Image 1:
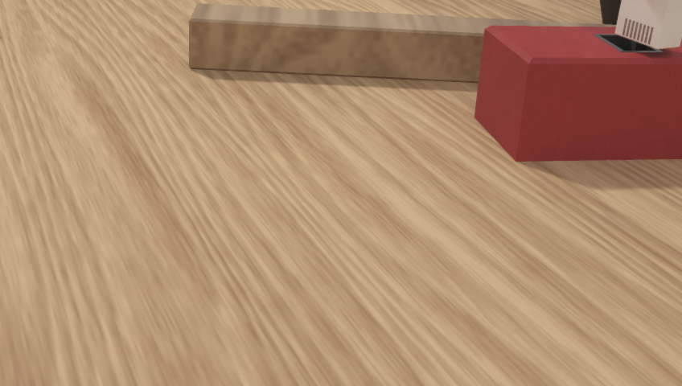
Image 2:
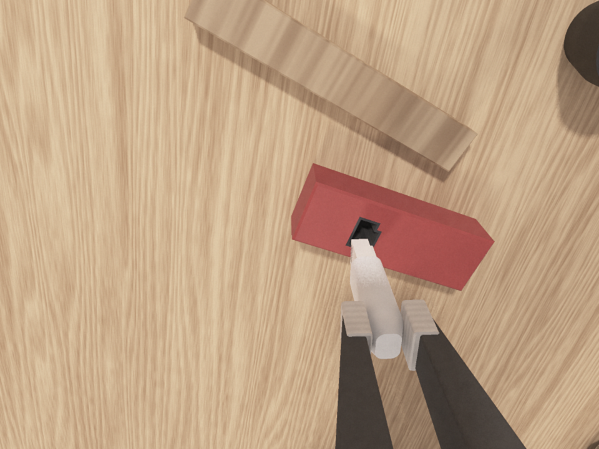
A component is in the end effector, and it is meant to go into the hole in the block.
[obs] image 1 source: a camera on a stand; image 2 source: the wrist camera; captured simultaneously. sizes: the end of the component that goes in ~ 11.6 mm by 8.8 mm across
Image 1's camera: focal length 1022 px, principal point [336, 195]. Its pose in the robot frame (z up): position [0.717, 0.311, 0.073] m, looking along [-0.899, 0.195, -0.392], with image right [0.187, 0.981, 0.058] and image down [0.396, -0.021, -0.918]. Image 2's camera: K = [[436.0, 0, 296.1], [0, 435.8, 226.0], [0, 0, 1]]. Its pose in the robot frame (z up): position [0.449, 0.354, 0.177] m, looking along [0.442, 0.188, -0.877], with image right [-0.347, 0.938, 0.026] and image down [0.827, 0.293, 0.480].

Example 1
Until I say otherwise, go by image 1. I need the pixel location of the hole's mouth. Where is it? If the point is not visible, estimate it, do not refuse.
[627, 43]

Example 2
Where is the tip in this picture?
[646, 40]

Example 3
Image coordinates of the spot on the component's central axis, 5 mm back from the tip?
[651, 17]

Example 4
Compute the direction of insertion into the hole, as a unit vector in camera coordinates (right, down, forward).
[-0.06, 0.92, 0.39]

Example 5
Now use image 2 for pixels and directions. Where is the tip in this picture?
[358, 250]

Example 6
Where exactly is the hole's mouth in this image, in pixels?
[362, 234]

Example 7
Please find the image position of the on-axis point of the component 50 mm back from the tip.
[385, 338]

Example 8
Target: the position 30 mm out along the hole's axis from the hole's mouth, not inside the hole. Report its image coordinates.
[376, 276]

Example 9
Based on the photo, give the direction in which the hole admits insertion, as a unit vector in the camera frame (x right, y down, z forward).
[-0.03, -0.48, 0.88]

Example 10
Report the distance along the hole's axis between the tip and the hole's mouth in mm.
2 mm

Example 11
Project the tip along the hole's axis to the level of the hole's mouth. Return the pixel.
[357, 248]

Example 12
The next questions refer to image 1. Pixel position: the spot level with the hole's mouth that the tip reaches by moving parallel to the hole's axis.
[644, 51]

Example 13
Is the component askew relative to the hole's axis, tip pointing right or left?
left

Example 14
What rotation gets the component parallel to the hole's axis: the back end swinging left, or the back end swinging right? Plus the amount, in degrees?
left, 2°

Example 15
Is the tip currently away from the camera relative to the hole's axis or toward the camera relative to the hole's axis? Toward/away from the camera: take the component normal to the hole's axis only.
toward

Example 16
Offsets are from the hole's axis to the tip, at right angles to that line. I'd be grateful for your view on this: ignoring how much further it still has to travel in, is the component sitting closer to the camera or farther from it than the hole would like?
closer

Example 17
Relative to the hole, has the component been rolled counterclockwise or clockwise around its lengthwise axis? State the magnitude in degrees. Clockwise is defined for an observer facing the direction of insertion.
counterclockwise, 21°

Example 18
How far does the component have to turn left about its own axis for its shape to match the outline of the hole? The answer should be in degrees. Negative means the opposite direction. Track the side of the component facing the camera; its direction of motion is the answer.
+21

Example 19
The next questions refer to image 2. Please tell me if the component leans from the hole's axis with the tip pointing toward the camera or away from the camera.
toward

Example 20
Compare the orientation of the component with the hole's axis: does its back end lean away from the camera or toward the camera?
away
